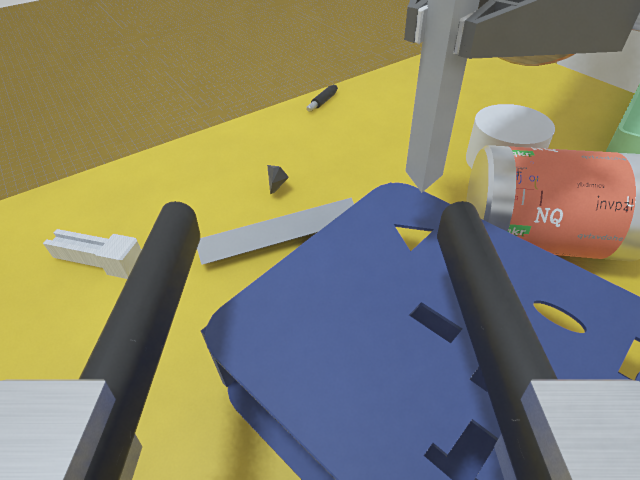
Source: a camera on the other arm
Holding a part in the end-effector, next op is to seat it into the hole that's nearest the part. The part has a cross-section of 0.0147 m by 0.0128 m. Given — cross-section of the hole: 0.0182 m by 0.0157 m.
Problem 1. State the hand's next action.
It's lined up and straight, so guide it straight in.

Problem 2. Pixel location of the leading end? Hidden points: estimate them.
(423, 179)

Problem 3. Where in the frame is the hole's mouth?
(412, 234)

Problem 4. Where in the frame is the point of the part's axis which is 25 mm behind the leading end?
(432, 122)

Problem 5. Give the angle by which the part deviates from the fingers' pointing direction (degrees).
90

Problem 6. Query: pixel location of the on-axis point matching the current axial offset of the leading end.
(421, 180)

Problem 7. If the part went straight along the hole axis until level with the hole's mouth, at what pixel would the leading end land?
(413, 233)

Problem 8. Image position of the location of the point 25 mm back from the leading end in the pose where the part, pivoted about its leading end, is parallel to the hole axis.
(432, 122)

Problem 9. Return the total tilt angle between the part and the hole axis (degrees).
0
